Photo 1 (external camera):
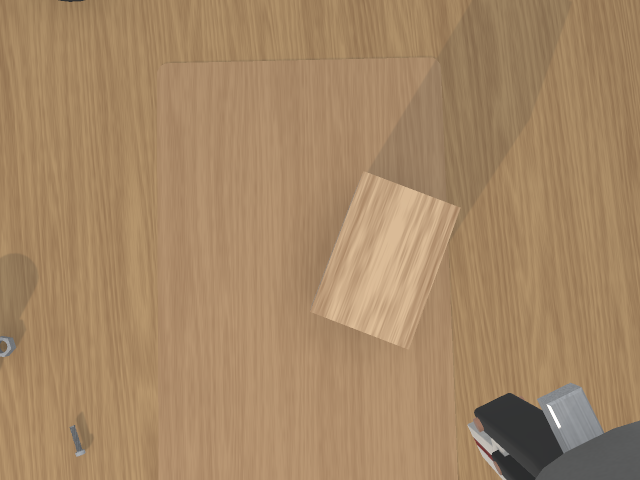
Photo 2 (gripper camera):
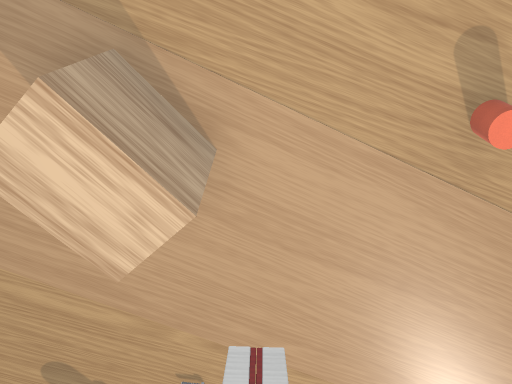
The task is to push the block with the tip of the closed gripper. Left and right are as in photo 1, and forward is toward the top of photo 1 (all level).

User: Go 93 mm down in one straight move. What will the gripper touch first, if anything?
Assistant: Nothing
